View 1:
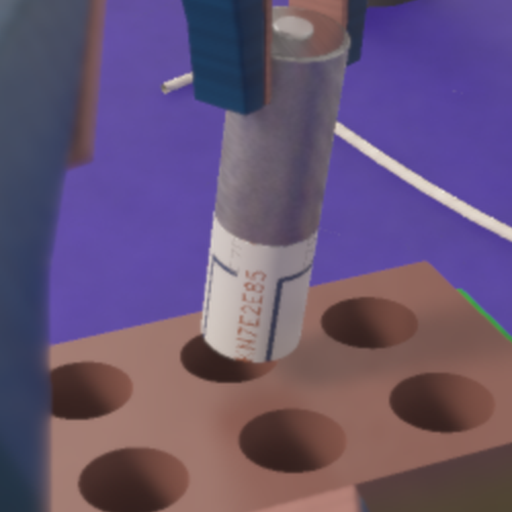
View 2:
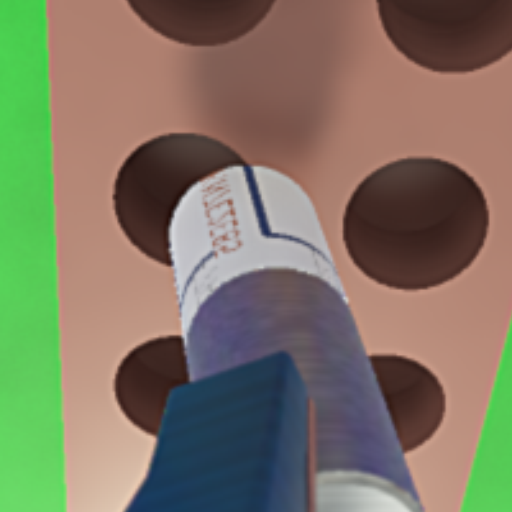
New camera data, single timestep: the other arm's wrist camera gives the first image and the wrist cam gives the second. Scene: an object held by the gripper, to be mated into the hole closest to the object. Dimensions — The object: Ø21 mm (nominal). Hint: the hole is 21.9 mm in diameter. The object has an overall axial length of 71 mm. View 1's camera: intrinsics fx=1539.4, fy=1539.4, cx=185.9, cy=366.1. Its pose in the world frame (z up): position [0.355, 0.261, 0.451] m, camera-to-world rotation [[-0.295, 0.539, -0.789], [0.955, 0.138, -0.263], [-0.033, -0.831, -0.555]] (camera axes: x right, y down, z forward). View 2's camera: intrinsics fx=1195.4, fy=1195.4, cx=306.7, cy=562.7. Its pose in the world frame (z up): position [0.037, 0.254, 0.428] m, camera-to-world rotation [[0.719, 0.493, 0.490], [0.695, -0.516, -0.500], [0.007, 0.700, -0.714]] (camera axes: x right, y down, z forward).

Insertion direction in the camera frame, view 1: [0.03, 0.83, 0.56]
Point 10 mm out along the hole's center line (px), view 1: (228, 316)

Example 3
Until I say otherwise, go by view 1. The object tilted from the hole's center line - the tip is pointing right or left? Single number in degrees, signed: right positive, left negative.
-6.8

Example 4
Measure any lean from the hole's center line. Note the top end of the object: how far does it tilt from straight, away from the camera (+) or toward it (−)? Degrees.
-5.9°

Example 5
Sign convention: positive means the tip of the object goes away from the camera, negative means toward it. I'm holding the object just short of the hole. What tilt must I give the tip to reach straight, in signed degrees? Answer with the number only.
-5.9

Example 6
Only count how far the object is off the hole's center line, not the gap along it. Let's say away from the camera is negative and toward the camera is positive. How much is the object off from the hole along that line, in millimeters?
+7.4 mm

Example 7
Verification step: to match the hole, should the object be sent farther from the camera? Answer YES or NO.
YES
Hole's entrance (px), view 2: (187, 204)
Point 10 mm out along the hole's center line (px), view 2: (183, 238)
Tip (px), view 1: (250, 331)
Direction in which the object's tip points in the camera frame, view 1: [-0.08, 0.77, 0.64]
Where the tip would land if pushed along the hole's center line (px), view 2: (246, 200)
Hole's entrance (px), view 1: (229, 355)
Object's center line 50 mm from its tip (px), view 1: (279, 126)
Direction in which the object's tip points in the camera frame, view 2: [-0.15, -0.65, 0.74]
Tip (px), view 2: (244, 237)
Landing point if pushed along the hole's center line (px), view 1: (251, 373)

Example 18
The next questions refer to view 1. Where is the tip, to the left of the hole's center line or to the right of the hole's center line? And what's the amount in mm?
Right, 4.6 mm

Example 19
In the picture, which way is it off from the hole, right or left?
right
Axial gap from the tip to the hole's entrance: 10.7 mm

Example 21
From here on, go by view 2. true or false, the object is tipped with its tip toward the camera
false

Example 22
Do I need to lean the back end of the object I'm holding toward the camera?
No.

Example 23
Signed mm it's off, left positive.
-8.5 mm
